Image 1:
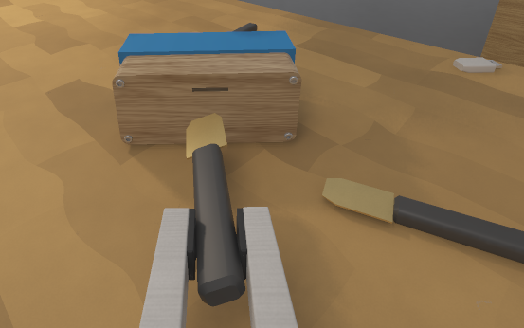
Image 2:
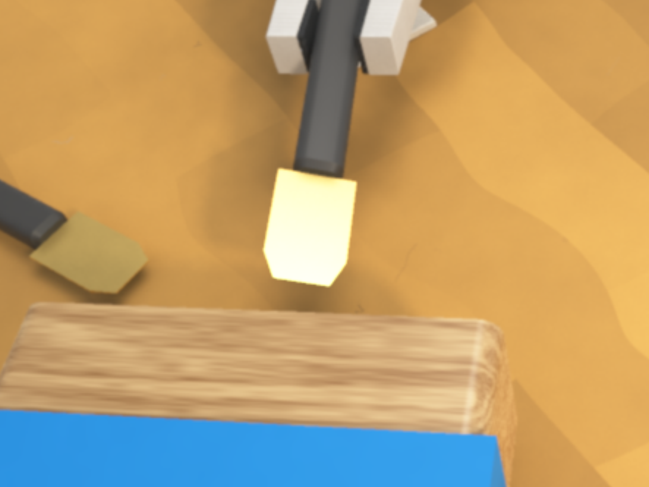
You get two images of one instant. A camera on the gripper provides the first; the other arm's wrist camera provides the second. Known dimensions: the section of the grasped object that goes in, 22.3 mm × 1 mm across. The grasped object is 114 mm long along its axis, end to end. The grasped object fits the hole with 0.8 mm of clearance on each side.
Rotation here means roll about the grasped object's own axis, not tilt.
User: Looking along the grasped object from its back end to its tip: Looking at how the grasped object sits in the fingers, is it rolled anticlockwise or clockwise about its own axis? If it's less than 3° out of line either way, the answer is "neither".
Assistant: anticlockwise
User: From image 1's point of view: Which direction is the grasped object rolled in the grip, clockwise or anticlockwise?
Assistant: anticlockwise
